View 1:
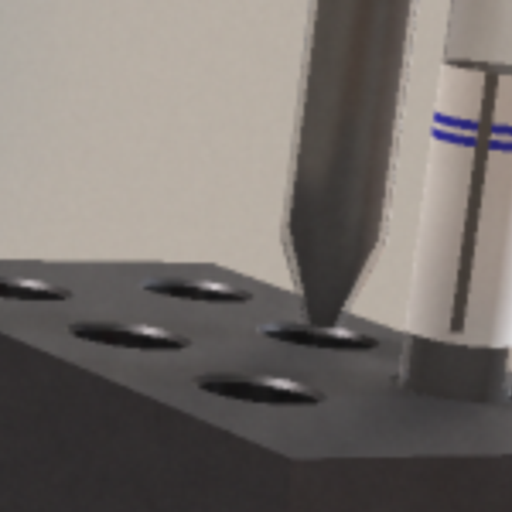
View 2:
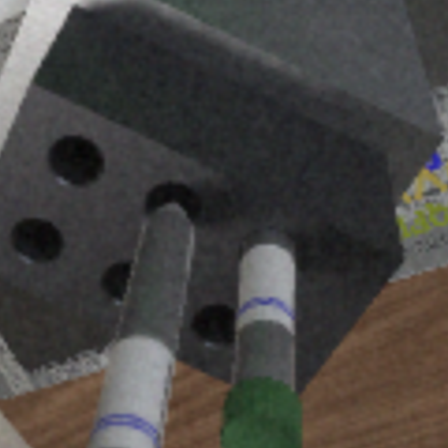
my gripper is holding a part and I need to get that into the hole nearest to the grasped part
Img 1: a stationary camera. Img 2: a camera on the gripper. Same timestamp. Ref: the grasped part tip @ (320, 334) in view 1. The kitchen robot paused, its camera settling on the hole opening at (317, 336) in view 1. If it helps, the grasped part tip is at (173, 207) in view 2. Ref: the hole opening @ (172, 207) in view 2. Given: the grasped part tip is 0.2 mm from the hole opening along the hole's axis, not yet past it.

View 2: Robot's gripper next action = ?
It's lined up and straight, so push it straight in.
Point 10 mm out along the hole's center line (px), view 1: (332, 221)
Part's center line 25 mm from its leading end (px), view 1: (358, 45)
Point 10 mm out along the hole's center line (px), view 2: (166, 237)
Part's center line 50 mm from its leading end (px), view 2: (135, 393)
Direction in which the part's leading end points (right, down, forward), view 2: [0.19, -0.52, 0.83]
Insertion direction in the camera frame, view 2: [0.19, -0.52, 0.83]
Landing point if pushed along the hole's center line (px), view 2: (173, 207)
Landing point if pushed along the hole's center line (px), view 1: (320, 336)
